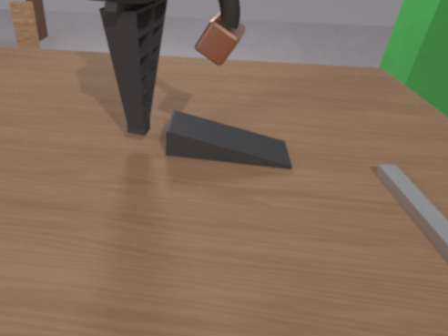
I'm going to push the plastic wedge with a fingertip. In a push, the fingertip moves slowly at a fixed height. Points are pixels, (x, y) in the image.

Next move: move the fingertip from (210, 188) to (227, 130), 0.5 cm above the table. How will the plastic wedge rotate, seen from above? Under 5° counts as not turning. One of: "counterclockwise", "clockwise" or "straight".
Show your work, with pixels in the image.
In the image, it goes mostly up.
The center of mass is at (212, 139). Projected to the push's height, it's at (211, 143).
The push's line passes right of the center of mass.
Pushing up, right of the center of mass, turns it counterclockwise.
Answer: counterclockwise
